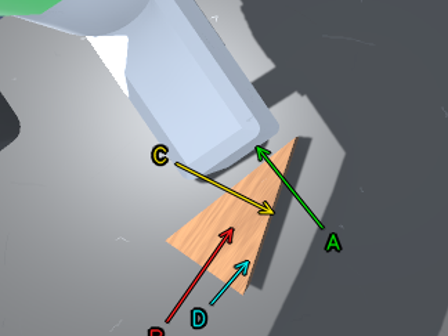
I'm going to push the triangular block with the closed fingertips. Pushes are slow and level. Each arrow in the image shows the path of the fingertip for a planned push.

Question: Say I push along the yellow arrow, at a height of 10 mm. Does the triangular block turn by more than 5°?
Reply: Yes
